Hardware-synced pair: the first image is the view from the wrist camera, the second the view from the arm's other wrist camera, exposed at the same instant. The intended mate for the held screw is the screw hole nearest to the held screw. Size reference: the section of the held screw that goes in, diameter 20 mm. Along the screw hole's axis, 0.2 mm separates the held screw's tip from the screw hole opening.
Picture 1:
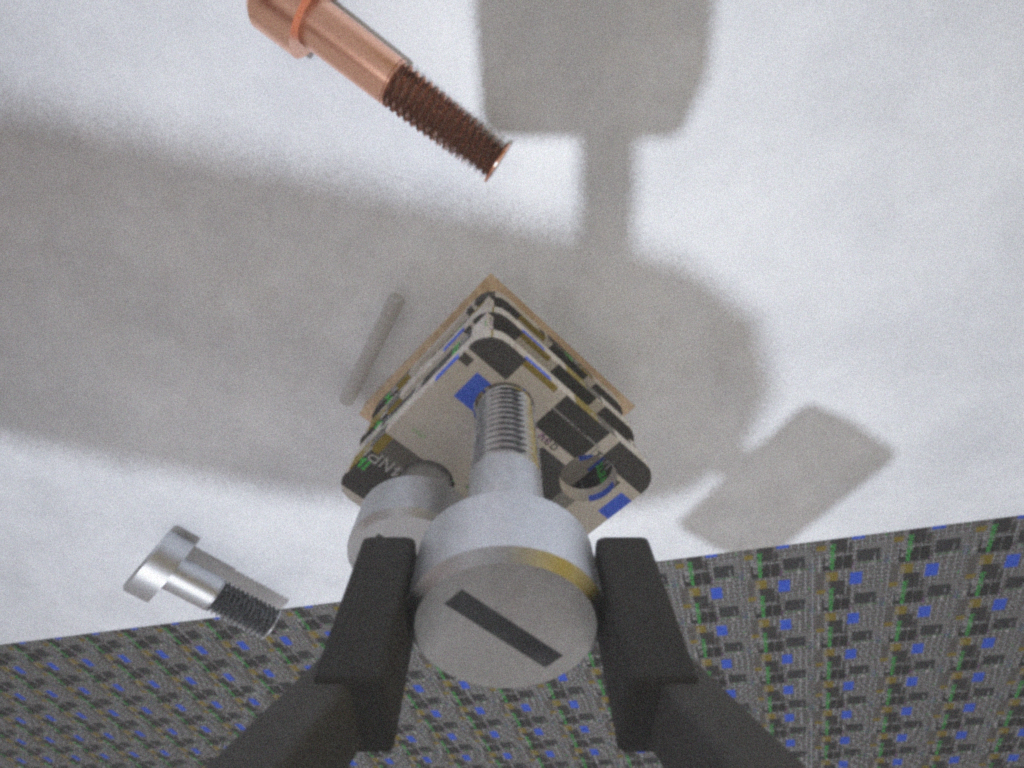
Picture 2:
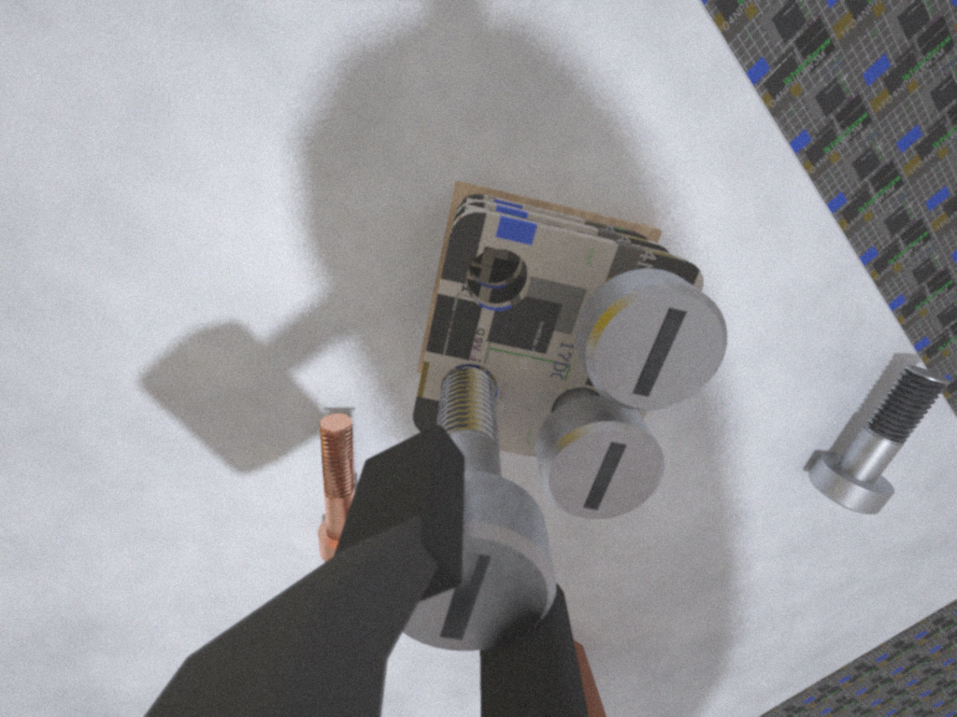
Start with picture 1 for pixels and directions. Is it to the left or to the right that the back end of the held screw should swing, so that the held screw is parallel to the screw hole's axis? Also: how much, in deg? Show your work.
Leading end at (505, 409)
50 mm back along its center line: (505, 505)
If it were straight, that would be at (507, 505)
The difference has a component of 1.8 px to the left
At about 3.97 px/mm, that's 1.8 / 3.97 = 0.5 mm
Its back end leans asin(0.5 / 50) = 1° that way, so its leading end points to the right
So: right, 1°
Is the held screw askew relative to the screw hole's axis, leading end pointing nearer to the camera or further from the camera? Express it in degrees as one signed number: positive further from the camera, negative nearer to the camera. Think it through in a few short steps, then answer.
If it were straight, the held screw would be seen about 29° from end-on
It's seen about 29° from end-on
Its back end leans 29 - 29 = 0°
So: 0
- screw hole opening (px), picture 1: (504, 409)
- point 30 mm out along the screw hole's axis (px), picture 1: (504, 460)
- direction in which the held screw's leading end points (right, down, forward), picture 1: [0.00, -0.43, 0.90]
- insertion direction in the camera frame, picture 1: [-0.01, -0.43, 0.90]
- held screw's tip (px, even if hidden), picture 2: (467, 389)
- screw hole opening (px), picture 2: (469, 389)
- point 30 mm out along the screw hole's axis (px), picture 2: (468, 436)
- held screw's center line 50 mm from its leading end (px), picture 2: (466, 480)
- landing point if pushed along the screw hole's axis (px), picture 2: (467, 388)
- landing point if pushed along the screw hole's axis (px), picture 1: (505, 409)
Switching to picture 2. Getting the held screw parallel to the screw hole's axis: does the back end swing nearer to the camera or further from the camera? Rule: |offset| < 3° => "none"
none
